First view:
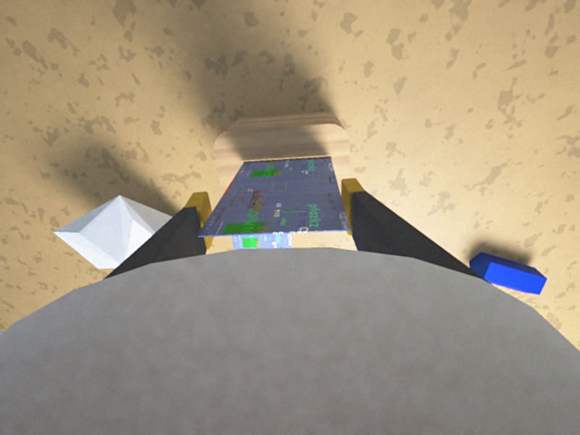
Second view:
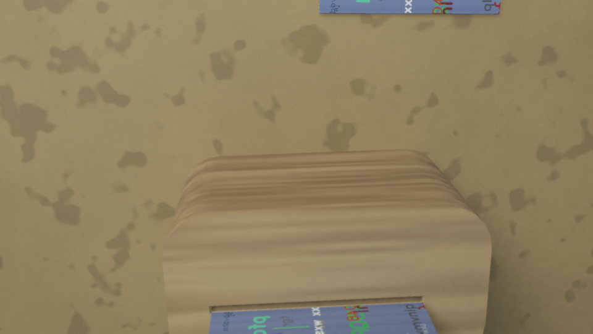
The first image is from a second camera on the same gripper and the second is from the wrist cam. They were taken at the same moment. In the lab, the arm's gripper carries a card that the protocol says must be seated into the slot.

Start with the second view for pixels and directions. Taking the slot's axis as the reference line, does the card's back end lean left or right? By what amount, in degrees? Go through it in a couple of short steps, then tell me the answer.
Tip at [317, 308]
10 mm back along its center line: [321, 330]
If it were straight, that would be at [321, 330]
The difference has a component of 0.0 px right
At about 4.16 px/mm, that's 0.0 / 4.16 = 0.0 mm
Its back end leans asin(0.0 / 10) = 0° that way
=> 0 degrees
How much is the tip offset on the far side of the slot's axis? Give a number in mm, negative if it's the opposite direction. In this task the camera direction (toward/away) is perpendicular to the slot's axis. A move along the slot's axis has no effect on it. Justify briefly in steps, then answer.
The second view: tip at [317, 308], slot at [318, 305]
The first view: tip at [286, 161], slot at [286, 160]
Let g be the gap along the axis, d the offset away from the second view's camera, and s the offset to the right in the second view
s ≈ -0.2 mm
In the second view it looks 0.7 mm out along the axis: 0.52 g + 0.85 d = 0.7
In the first view it looks 0.5 mm out along the axis: 0.29 g - 0.87 d + 0.39 s = 0.5
Solving: g = 1.6 mm, d = -0.1 mm
=> -0.1
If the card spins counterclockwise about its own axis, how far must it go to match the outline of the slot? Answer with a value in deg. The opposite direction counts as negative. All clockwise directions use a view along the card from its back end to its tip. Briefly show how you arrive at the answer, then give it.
Across its tip, its midline runs from [217, 313] to [417, 303]
Matched to the slot, that would run from [217, 313] to [417, 303]
So it's rolled about 0°
=> 0
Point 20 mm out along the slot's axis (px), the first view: [284, 170]
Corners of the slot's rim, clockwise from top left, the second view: [215, 308], [419, 298], [419, 303], [215, 312]
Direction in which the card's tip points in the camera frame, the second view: [-0.06, -0.32, 0.95]
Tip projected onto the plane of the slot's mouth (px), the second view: [317, 305]
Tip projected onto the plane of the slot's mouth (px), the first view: [286, 160]
